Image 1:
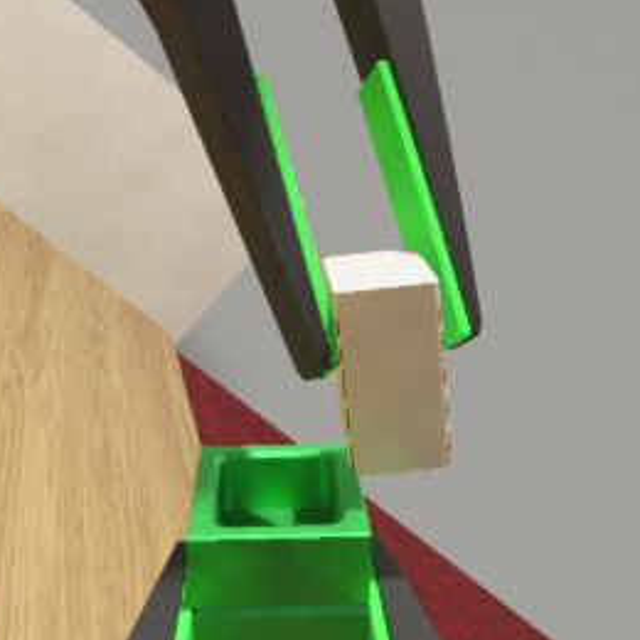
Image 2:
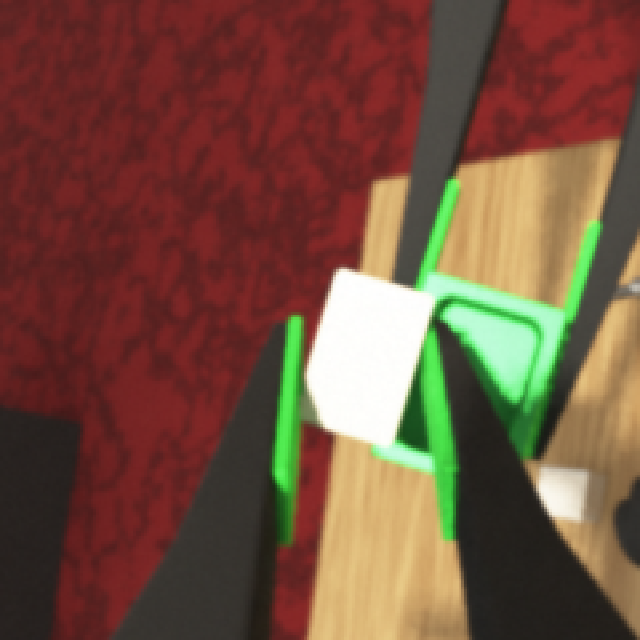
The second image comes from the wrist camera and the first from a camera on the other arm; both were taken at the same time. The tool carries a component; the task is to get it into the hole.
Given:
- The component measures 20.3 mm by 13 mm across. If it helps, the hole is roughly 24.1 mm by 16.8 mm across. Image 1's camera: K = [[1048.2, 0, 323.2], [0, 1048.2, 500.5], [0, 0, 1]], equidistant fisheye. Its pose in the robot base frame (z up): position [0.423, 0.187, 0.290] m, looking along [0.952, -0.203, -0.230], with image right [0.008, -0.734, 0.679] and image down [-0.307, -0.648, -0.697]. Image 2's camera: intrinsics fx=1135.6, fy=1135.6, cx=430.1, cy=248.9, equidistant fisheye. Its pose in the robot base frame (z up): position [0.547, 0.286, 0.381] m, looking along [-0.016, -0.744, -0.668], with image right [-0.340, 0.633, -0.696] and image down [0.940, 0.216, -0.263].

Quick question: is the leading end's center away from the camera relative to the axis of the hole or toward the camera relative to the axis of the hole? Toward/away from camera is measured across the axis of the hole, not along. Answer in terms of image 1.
Away
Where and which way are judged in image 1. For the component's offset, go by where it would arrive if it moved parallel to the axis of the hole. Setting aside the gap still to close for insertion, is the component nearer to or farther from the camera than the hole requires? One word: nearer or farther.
farther
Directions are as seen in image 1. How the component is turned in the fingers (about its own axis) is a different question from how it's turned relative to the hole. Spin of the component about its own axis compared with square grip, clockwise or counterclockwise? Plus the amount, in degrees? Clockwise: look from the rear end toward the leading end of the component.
Clockwise, 18°
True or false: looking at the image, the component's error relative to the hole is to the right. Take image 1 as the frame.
True
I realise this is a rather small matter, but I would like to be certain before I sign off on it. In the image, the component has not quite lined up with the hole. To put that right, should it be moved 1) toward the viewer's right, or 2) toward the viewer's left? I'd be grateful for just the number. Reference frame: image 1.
2
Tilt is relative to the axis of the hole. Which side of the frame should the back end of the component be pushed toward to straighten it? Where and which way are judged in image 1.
Right
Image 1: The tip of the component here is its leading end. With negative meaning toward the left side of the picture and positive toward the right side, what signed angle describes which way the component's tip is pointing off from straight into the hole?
+6°
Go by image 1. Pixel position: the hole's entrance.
(277, 485)
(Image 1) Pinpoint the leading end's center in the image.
(393, 443)
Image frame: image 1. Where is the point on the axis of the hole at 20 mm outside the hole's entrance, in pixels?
(274, 346)
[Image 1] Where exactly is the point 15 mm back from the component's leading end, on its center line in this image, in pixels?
(383, 340)
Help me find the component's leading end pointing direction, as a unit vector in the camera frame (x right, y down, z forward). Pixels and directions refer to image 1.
[0.11, 0.90, 0.43]
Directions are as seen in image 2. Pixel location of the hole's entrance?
(469, 383)
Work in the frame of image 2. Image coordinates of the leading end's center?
(363, 363)
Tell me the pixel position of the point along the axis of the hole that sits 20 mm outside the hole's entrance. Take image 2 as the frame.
(469, 376)
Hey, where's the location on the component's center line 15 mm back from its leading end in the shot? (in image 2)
(364, 360)
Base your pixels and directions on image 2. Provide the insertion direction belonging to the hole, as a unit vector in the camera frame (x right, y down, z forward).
[0.04, 0.16, 0.99]
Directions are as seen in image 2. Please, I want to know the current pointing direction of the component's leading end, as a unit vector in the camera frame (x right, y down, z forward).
[-0.06, 0.13, 0.99]
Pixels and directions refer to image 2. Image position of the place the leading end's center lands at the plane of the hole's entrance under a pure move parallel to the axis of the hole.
(366, 365)
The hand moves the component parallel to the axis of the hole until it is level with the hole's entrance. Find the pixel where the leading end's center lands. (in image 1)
(392, 476)
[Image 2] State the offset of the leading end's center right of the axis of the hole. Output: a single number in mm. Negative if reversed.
-16.1
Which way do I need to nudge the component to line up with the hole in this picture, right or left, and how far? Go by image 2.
Right, 16.1 mm
